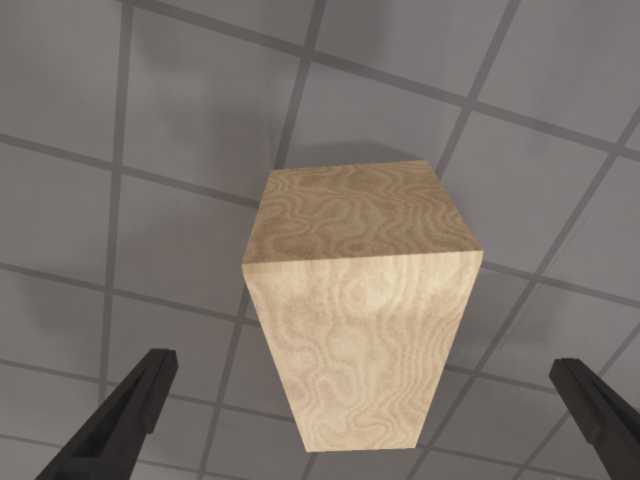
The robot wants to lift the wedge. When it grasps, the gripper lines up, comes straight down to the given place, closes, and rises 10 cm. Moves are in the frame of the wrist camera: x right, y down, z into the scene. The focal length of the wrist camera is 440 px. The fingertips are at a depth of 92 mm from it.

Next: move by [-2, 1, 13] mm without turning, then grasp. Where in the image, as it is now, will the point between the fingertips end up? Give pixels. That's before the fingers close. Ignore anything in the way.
[348, 351]

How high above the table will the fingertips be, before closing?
26 mm

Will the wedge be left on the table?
No
